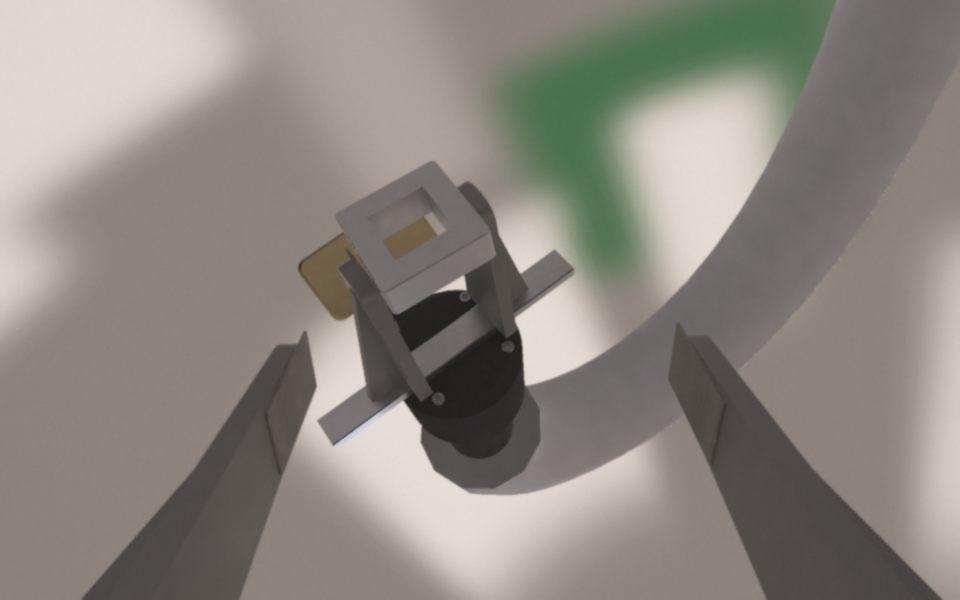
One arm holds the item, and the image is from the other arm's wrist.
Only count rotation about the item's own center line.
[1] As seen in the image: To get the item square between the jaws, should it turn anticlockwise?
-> Yes

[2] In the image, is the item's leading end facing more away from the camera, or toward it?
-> Toward

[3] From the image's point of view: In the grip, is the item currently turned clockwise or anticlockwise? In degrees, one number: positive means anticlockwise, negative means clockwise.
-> -5.6
